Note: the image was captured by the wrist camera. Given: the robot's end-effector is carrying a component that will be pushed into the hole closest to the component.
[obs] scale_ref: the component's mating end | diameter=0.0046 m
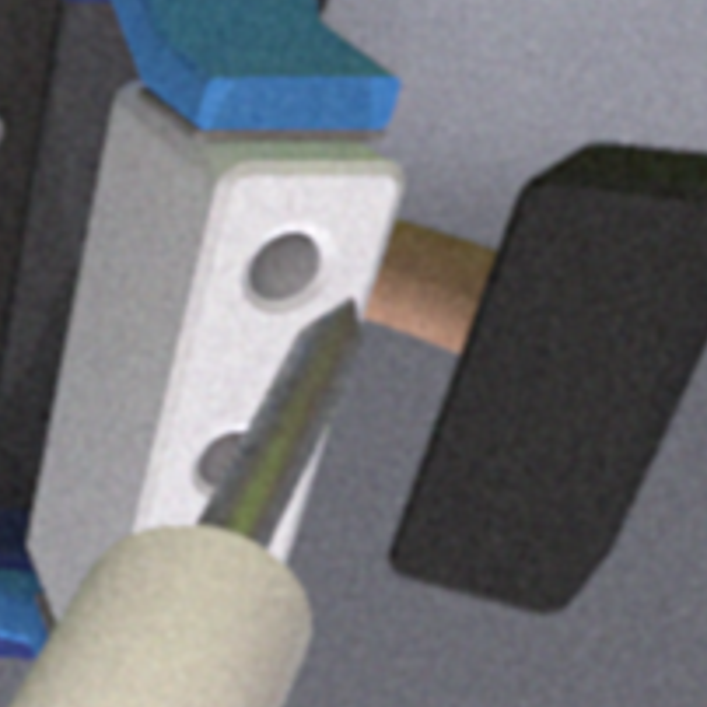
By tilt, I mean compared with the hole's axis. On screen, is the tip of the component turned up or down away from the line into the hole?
up

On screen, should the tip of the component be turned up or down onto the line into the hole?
down

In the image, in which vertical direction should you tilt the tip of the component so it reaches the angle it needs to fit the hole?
Down

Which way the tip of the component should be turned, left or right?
It should be turned to the left.

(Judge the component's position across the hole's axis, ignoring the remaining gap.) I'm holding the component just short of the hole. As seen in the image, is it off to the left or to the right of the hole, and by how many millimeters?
To the left, 3.2 mm

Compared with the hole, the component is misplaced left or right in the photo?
Left

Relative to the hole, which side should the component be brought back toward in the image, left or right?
Right

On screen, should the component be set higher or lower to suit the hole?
lower
